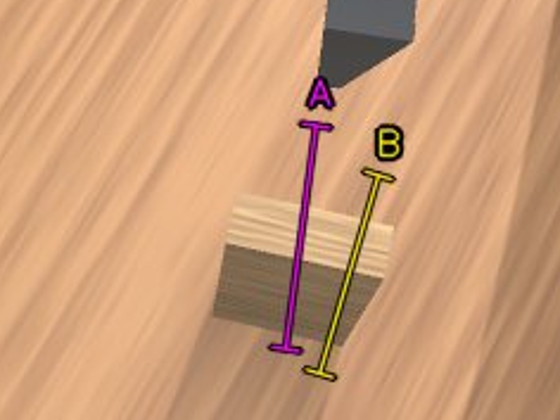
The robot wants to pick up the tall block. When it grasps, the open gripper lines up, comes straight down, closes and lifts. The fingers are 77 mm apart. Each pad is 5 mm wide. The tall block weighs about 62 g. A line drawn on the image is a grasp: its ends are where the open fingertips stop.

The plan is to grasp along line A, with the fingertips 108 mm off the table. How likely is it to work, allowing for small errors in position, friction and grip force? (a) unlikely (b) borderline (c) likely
a
